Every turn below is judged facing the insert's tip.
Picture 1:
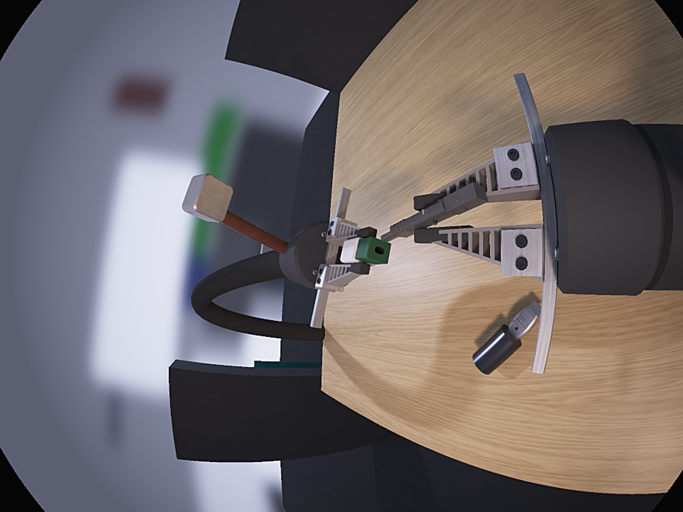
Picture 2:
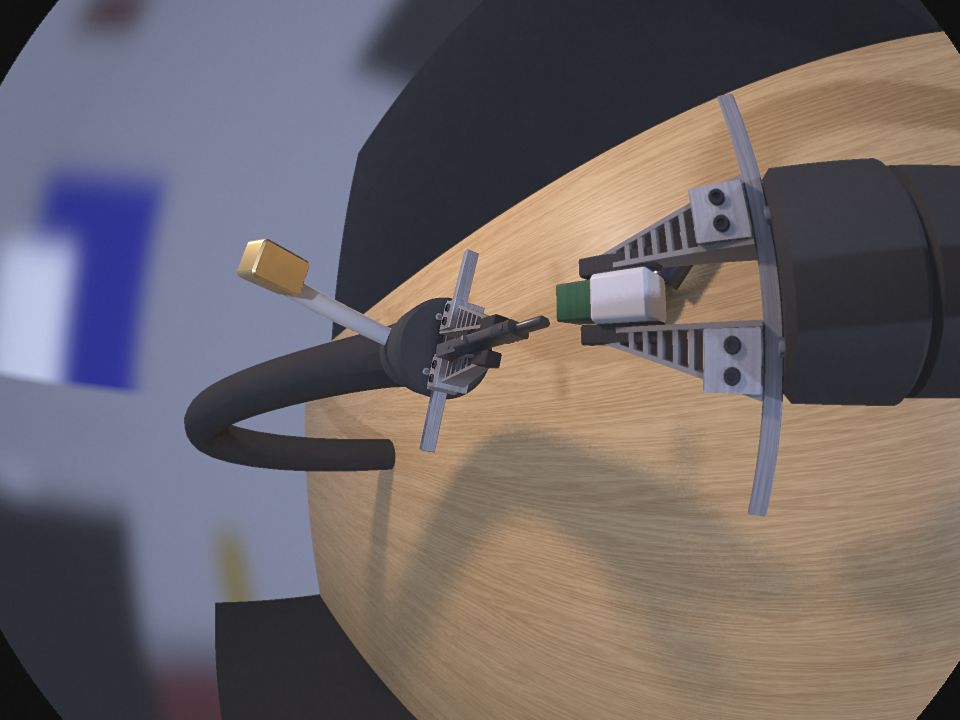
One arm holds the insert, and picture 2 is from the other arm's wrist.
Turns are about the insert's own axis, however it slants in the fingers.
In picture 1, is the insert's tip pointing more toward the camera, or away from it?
away

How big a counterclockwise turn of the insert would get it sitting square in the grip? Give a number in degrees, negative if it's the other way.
0

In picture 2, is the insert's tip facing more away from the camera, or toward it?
toward
